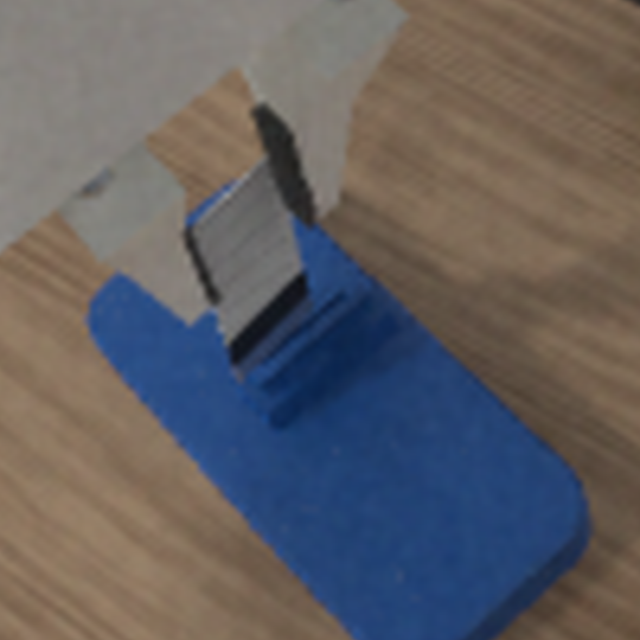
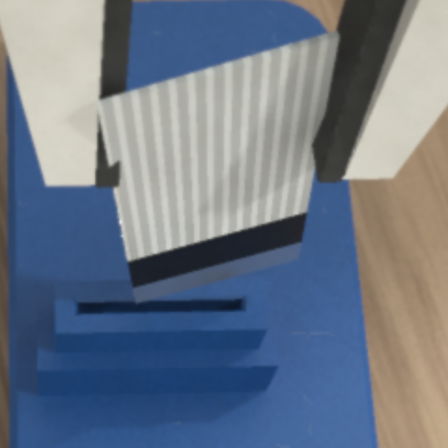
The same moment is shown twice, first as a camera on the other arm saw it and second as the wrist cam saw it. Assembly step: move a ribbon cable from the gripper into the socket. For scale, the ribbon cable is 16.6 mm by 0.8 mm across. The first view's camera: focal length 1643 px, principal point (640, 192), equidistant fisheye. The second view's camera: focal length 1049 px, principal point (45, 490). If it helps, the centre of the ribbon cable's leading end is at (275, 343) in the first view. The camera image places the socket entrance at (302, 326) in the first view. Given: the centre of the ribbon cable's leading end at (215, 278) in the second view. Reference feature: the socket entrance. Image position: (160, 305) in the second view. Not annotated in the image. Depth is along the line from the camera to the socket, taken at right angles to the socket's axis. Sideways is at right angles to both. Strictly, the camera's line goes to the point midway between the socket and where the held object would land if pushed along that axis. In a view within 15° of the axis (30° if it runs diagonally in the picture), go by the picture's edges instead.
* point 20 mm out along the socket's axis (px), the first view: (271, 262)
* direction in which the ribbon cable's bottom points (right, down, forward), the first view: [-0.01, 0.65, 0.76]
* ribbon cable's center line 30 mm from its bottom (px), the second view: (216, 114)
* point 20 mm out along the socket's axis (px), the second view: (181, 200)
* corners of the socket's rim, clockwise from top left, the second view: (77, 301), (242, 297), (243, 308), (77, 312)
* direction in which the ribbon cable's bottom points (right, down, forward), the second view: [0.16, 0.20, 0.97]
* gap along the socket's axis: 3.4 mm
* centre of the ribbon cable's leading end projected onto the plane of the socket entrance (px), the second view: (210, 293)
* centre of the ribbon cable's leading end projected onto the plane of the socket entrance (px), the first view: (281, 353)
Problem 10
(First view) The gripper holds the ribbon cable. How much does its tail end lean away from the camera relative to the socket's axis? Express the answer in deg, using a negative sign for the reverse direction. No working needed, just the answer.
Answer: 6
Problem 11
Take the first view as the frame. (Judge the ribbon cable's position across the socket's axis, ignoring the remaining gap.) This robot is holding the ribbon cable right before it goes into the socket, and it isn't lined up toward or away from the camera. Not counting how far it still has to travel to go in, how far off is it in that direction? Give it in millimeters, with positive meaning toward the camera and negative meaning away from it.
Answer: +2.5 mm
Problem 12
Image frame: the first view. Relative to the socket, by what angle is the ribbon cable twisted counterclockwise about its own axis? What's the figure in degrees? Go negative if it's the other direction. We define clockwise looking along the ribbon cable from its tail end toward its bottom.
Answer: 11
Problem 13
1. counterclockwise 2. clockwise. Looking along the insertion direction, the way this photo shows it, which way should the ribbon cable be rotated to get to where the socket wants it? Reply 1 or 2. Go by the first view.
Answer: 2
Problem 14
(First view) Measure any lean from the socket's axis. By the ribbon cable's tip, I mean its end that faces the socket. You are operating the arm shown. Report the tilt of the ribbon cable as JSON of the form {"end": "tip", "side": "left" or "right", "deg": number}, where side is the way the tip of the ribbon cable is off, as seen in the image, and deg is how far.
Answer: {"end": "tip", "side": "left", "deg": 7}
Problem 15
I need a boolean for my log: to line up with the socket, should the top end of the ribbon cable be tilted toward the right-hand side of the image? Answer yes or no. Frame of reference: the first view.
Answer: no
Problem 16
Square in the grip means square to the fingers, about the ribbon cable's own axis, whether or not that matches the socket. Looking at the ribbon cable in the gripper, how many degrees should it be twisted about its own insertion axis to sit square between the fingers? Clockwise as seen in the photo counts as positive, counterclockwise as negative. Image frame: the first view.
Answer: 12°
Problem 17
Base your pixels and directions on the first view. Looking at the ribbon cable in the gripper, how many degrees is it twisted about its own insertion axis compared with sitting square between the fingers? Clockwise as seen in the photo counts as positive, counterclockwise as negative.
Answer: -12°
